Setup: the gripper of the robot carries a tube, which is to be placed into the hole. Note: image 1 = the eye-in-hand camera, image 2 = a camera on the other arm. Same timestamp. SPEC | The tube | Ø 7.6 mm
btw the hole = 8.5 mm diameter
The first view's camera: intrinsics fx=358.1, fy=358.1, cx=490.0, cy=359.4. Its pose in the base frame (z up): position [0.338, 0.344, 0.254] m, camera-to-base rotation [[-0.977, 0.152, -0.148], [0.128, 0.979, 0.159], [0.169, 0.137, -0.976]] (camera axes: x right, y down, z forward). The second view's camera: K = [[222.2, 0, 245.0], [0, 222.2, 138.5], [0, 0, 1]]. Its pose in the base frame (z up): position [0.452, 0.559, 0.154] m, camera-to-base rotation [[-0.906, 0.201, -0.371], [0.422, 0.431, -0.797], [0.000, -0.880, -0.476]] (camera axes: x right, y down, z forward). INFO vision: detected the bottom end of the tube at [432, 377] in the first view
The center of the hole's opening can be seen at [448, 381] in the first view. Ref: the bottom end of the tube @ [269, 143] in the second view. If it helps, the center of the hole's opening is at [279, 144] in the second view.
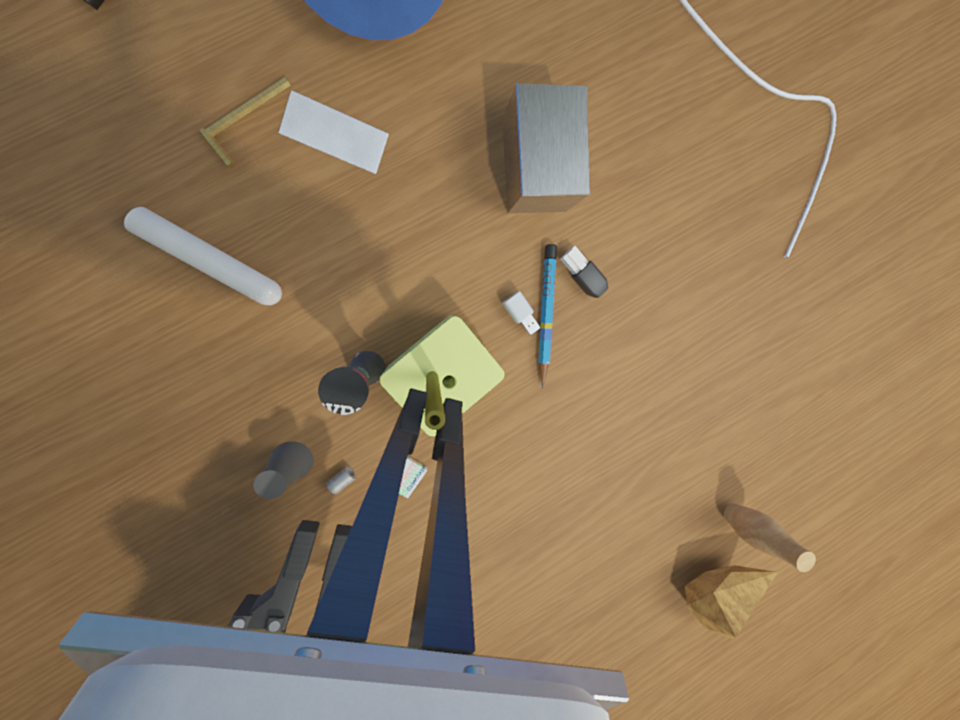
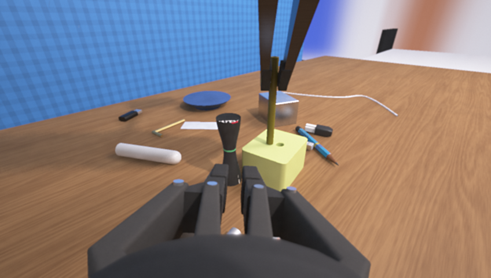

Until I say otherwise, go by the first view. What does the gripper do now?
Shift the tube 0.0100 m right and 0.0035 m toward the bottom of the picture. Then slide it straight in.
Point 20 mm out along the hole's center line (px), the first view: [450, 388]
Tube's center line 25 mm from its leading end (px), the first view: [432, 385]
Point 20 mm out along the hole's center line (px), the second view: [281, 127]
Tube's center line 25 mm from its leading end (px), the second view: [271, 121]
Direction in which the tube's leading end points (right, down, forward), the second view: [0.00, 0.88, 0.48]
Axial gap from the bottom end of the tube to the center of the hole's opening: 0.0012 m
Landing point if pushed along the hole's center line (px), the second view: [269, 144]
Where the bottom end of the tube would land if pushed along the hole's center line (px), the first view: [432, 376]
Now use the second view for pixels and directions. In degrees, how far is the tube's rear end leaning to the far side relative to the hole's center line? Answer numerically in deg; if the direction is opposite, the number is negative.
0
